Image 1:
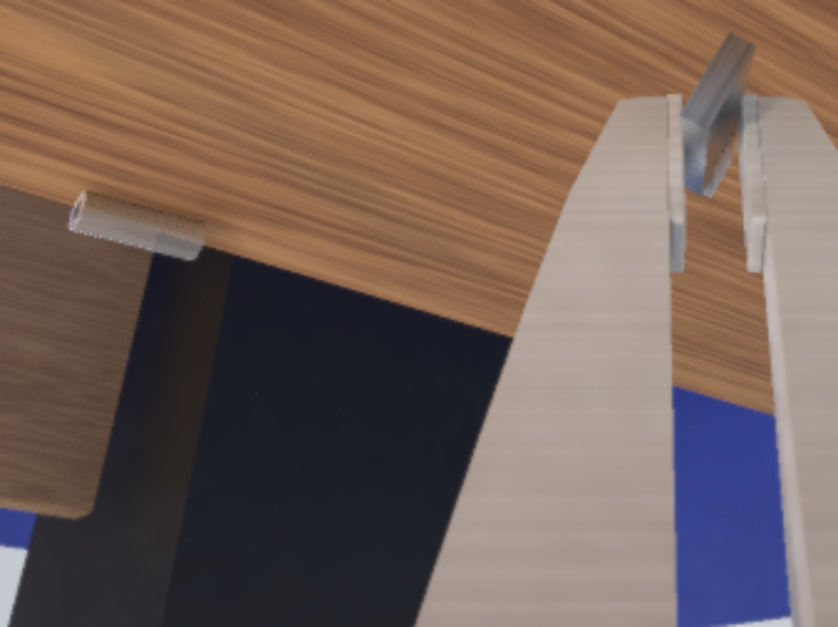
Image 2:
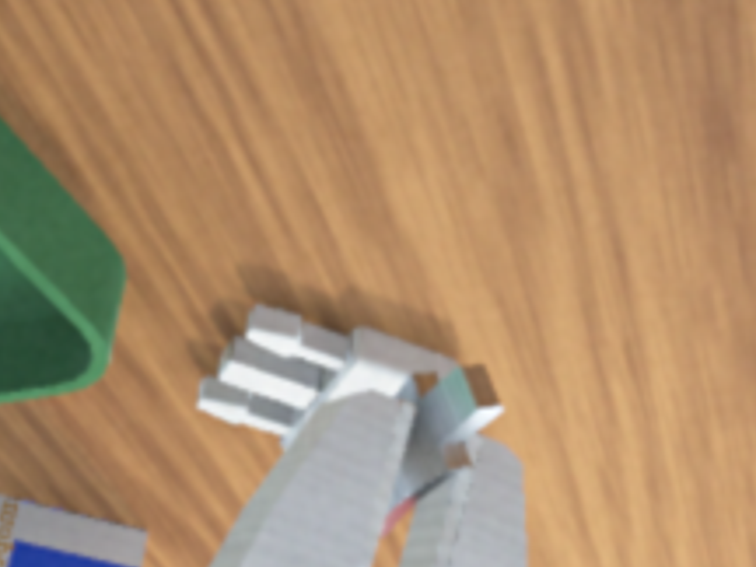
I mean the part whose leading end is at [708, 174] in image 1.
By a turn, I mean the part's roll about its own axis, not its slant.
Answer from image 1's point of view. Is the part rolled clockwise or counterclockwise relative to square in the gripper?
Clockwise
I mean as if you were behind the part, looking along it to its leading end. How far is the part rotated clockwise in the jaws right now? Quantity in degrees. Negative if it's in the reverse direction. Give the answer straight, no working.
30
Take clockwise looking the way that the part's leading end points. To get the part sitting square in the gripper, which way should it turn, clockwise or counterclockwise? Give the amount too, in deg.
Counterclockwise, 30°
